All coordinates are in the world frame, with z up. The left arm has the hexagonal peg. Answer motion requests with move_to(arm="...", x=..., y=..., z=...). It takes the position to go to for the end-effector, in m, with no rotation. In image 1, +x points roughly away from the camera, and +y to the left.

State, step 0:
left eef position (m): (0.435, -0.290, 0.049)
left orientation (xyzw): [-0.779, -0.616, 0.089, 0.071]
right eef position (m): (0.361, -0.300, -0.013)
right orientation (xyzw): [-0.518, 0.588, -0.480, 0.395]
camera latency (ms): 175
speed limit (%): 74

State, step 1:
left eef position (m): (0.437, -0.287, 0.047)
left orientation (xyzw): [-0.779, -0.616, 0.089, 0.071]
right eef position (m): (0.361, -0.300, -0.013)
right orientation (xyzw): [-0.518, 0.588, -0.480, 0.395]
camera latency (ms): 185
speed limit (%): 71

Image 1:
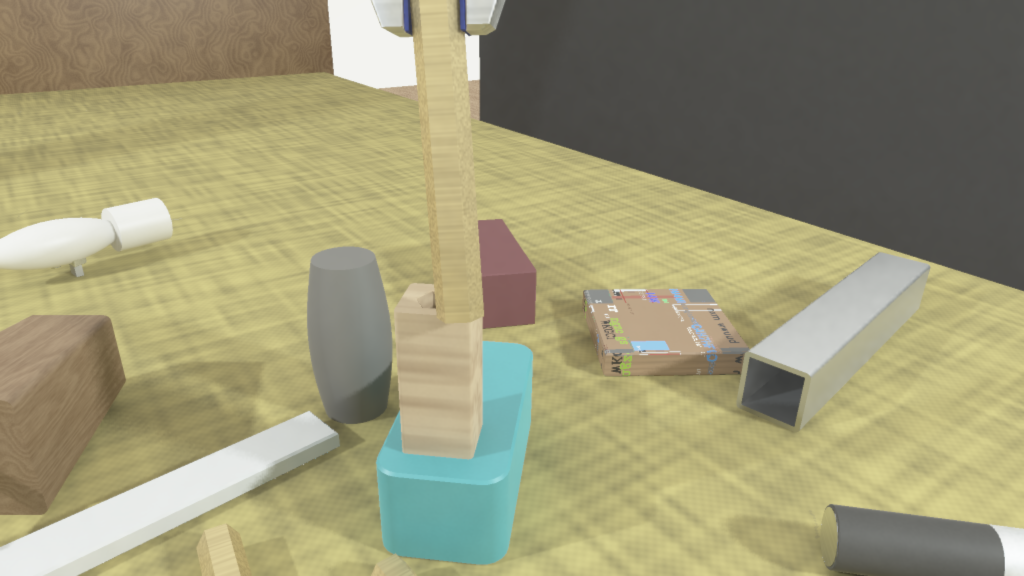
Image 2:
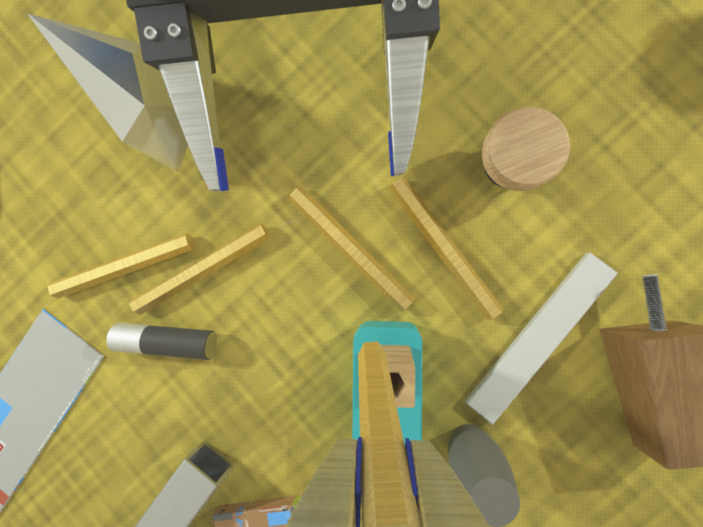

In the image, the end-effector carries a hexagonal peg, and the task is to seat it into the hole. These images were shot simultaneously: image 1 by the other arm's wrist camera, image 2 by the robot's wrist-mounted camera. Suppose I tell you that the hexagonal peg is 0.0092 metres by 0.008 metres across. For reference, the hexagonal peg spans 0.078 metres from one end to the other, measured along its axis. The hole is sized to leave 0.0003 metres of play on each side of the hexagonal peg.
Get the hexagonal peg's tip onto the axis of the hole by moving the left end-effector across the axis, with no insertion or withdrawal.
move_to(arm="left", x=0.449, y=-0.283, z=0.047)
